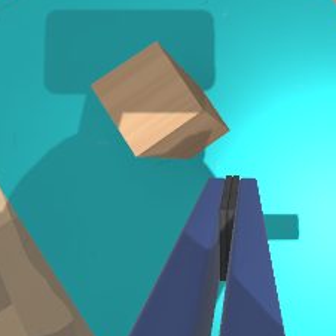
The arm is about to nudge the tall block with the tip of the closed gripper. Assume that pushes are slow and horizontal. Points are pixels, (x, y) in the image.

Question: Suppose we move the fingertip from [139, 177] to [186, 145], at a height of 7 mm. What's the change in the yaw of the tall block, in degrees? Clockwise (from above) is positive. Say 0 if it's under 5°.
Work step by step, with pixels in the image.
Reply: In the image, it goes mostly right.
The center of mass is at [177, 113]. Projected to the push's height, it's at [193, 122].
The push's line passes below the center of mass.
Pushing right, below the center of mass, turns it counterclockwise.
Answer: -18
